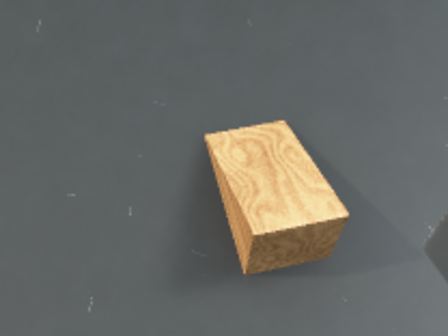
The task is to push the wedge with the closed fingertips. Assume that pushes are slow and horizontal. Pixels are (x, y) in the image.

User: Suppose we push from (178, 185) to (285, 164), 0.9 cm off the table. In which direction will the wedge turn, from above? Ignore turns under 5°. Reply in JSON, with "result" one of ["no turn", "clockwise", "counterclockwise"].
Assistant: {"result": "clockwise"}

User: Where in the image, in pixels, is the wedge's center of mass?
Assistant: (275, 201)

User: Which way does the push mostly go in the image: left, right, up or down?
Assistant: right
